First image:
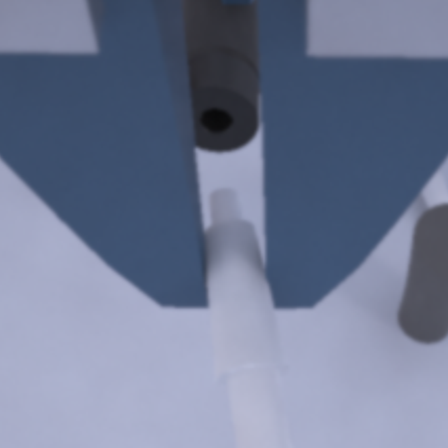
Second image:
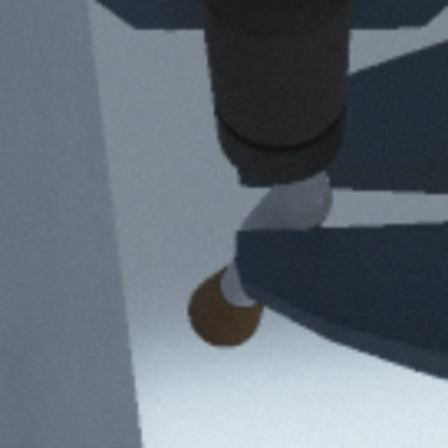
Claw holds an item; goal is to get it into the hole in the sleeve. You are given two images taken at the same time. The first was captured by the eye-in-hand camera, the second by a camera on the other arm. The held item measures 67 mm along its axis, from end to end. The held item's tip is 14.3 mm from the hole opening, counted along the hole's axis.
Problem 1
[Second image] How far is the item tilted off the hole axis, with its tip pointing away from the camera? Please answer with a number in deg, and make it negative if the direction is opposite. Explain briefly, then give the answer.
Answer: Tip at [312, 184]
50 mm back along its center line: [241, 288]
If it were straight, that would be at [310, 349]
The difference has a component of 58.7 px away from the camera
At about 6.89 px/mm, that's 58.7 / 6.89 = 8.5 mm
Its rear end leans asin(8.5 / 50) = 10° that way, so its tip points toward the camera
=> -10
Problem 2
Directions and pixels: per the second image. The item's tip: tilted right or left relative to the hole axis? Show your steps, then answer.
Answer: Tip at [312, 184]
50 mm back along its center line: [241, 288]
If it were straight, that would be at [310, 349]
The difference has a component of 68.9 px left
At about 7.35 px/mm, that's 68.9 / 7.35 = 9.4 mm
Its rear end leans asin(9.4 / 50) = 11° that way, so its tip points right
=> Right
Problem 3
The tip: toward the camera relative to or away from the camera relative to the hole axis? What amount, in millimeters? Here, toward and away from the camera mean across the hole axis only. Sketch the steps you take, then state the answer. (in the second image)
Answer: The second image: tip at [312, 184], hole at [281, 127]
The first image: tip at [223, 195], hole at [216, 121]
Let g be the gap along the axis, d the offset away from the second image's camera, and s the offset to the right in the second image
s ≈ 2.8 mm
In the second image it looks 5.7 mm out along the axis: 0.49 g - 0.87 d + 0.02 s = 5.7
In the first image it looks 8.2 mm out along the axis: 0.72 g - 0.06 d - 0.7 s = 8.2
Solving: g = 14.2 mm, d = 1.5 mm
=> Away, 1.5 mm
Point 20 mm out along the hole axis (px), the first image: [210, 249]
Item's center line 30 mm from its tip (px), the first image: [262, 439]
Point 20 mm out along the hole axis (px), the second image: [284, 222]
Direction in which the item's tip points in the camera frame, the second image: [0.22, -0.24, -0.94]
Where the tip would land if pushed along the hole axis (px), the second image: [312, 112]
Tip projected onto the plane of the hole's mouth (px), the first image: [226, 104]
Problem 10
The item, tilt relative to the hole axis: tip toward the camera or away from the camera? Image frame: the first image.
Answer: Toward
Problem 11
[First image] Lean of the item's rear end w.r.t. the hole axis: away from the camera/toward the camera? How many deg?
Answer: Away, 10 degrees
